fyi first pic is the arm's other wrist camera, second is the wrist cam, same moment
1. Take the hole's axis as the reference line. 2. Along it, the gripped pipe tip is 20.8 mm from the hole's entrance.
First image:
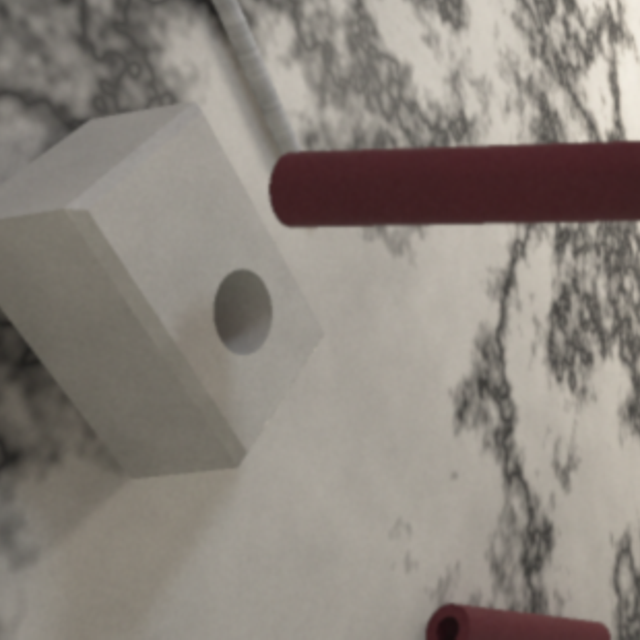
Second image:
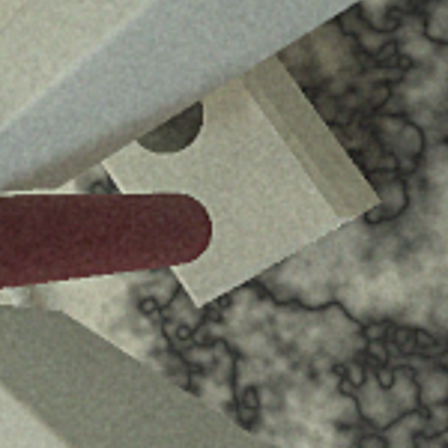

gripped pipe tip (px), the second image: (176, 229)
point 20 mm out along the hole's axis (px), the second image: (127, 121)
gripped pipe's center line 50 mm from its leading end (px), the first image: (541, 183)
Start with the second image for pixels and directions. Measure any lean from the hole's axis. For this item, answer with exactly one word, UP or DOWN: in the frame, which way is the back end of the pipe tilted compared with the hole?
UP
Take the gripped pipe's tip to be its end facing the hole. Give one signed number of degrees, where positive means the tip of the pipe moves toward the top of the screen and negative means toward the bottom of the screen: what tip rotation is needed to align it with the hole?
7
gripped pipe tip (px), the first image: (293, 189)
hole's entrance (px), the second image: (164, 114)
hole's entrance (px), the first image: (244, 311)
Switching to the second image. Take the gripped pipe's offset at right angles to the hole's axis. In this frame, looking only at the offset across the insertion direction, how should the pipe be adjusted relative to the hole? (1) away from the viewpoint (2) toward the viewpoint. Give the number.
1
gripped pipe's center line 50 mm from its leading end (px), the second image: (65, 237)
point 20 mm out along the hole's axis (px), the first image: (333, 299)
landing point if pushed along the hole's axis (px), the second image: (212, 214)
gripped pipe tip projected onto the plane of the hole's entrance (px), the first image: (197, 205)
